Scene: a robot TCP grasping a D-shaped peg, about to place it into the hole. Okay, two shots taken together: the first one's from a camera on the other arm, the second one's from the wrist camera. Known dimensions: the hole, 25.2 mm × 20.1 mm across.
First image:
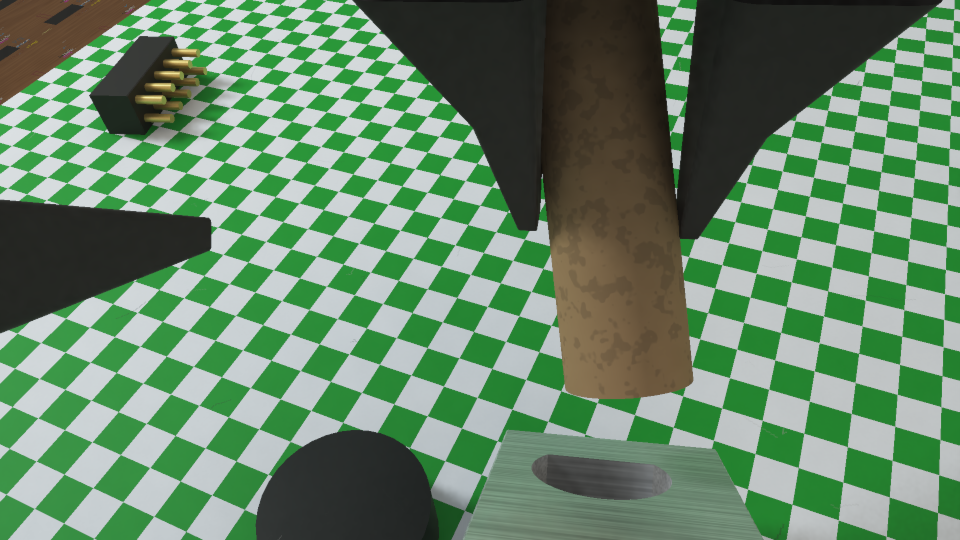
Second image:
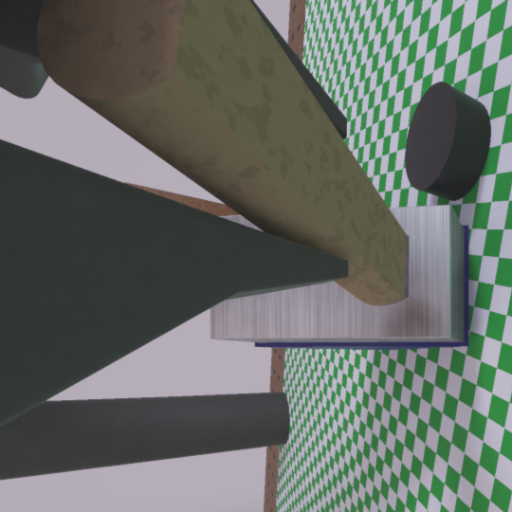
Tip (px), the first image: (628,383)
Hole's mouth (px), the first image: (600,472)
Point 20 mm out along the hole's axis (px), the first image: (607,364)
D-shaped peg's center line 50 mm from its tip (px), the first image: (600,112)
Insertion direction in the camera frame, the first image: [-0.05, 1.00, 0.08]
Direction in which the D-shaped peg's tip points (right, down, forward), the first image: [0.11, 0.99, 0.06]
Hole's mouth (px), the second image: (387,266)
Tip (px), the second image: (383,267)
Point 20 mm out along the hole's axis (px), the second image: (359,249)
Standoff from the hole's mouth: 15.8 mm
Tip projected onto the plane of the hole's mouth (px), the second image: (401,278)
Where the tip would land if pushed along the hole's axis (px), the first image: (622,465)
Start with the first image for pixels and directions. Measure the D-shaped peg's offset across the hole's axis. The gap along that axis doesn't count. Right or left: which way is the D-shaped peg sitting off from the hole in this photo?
right
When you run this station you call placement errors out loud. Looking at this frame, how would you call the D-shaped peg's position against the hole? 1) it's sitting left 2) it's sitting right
2
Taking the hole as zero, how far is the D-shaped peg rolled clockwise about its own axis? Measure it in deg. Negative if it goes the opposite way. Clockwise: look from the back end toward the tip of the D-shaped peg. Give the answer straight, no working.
-1
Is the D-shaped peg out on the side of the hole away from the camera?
Yes
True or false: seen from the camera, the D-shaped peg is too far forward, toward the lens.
False
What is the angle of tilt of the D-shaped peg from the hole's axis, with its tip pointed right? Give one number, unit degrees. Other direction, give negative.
9
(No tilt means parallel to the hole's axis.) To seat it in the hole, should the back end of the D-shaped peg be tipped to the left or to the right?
right
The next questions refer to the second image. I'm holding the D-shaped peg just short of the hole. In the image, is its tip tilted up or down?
Down
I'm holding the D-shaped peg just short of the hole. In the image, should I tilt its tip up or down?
Up
